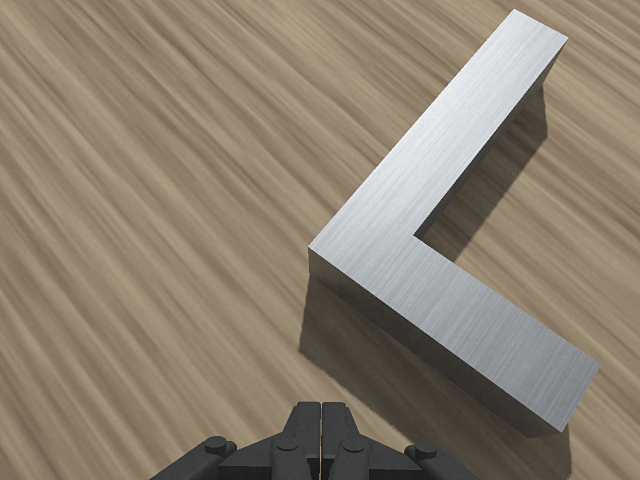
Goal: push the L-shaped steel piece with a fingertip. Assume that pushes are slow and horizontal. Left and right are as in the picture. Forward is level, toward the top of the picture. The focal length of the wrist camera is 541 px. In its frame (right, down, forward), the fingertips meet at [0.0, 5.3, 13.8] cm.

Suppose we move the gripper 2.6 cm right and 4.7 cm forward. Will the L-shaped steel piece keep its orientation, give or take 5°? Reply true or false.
true
